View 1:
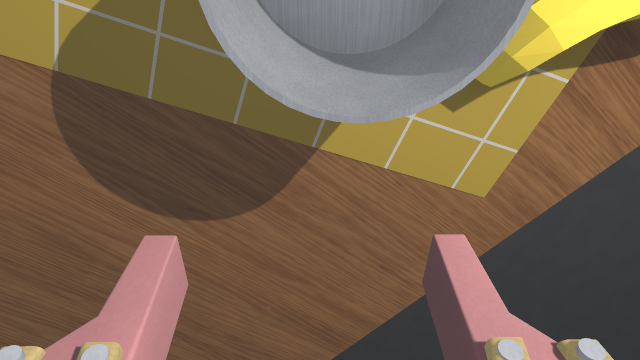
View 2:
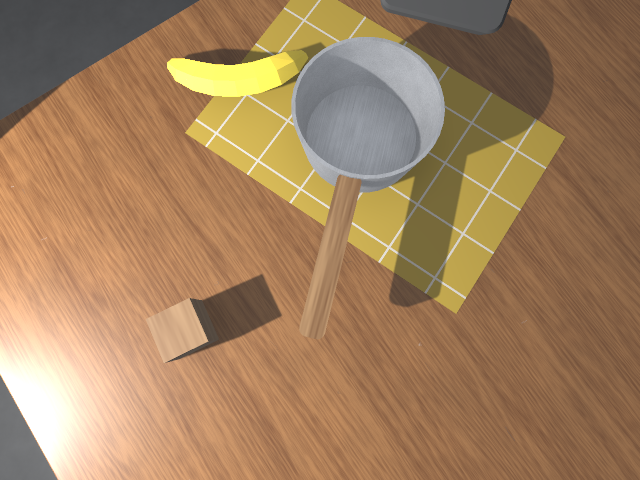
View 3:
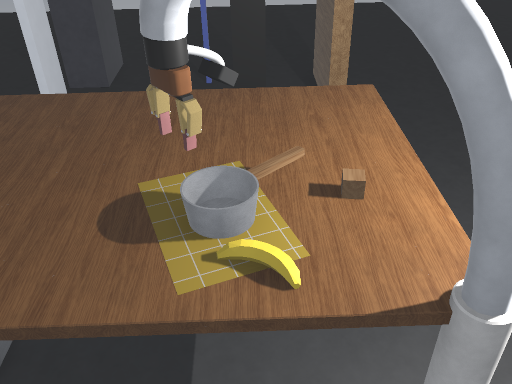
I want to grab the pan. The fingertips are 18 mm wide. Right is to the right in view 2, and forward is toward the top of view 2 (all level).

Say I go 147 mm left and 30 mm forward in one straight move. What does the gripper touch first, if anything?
Nothing
